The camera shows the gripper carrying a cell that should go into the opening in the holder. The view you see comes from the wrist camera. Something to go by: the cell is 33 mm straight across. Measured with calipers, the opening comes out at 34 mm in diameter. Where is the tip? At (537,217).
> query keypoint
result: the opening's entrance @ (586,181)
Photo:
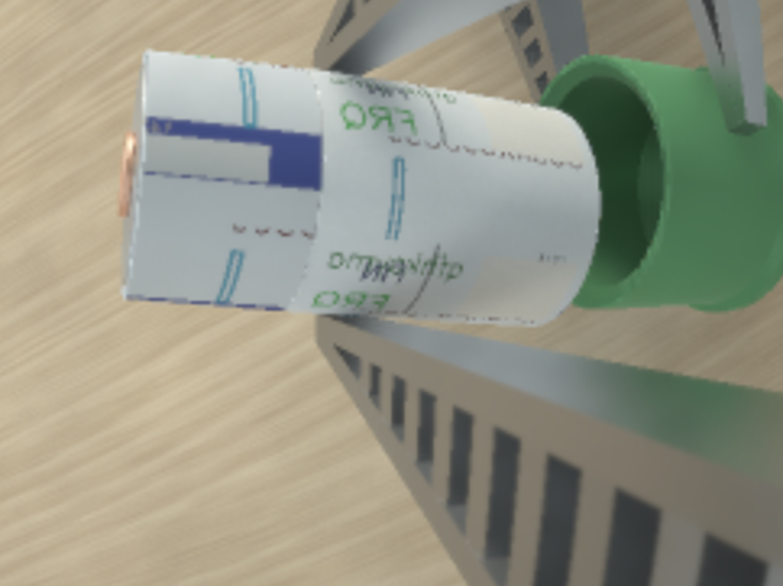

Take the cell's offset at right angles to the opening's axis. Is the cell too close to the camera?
Yes.
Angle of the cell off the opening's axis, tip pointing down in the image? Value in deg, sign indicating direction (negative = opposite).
5
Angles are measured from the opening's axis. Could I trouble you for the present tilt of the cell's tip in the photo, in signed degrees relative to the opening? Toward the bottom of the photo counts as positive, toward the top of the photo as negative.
+5°
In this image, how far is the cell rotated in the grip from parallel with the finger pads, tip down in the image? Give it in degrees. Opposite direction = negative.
5
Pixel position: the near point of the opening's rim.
(654,181)
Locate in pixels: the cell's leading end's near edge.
(601,221)
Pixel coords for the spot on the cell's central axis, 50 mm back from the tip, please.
(213,182)
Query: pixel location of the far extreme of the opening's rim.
(530,181)
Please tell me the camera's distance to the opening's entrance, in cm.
13.0 cm
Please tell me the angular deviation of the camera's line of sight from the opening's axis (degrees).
53°
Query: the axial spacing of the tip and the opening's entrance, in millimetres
11 mm
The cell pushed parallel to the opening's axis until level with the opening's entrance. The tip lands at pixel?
(591,218)
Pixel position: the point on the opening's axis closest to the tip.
(532,179)
